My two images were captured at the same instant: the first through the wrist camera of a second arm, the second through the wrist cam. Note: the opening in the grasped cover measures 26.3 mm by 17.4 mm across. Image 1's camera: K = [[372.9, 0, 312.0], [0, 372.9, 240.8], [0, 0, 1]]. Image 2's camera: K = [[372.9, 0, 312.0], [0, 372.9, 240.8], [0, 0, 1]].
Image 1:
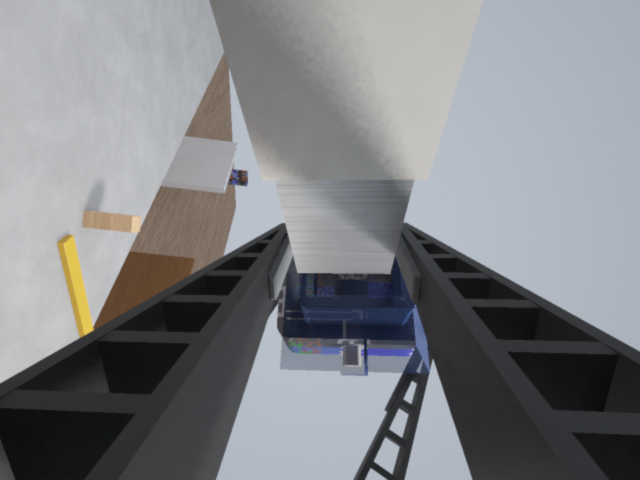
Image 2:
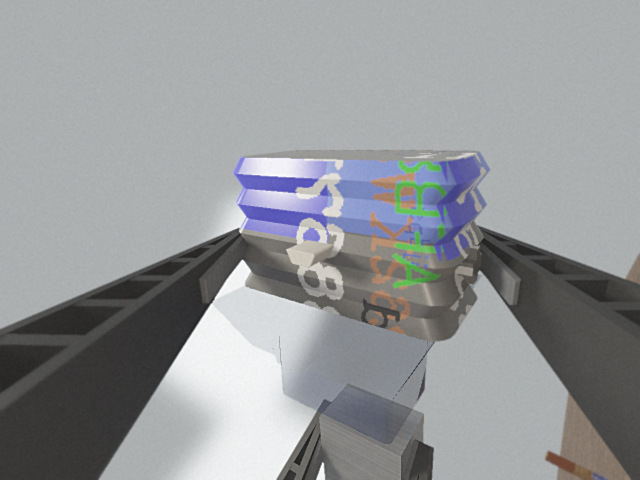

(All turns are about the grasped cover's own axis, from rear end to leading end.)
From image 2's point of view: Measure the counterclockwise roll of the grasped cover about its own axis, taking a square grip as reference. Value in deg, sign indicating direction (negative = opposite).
-30.2
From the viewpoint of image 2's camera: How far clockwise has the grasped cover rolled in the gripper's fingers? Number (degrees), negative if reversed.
+30.2
